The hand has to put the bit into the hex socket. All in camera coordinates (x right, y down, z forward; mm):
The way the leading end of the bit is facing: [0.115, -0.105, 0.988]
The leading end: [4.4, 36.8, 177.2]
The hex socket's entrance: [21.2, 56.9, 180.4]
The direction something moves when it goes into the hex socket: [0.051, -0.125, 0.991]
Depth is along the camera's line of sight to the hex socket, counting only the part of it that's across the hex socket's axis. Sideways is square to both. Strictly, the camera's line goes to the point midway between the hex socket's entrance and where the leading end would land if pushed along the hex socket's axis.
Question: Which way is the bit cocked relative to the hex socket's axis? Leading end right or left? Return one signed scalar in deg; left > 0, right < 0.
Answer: -4
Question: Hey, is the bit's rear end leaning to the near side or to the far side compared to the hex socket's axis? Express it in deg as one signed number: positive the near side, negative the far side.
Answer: +1
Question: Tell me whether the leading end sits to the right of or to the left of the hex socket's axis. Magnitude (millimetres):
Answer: Left, 15.5 mm
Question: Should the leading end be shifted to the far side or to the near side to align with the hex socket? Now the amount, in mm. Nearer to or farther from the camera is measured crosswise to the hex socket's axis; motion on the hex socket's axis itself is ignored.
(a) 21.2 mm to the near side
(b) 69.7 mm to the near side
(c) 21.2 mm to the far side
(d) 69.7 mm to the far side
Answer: c
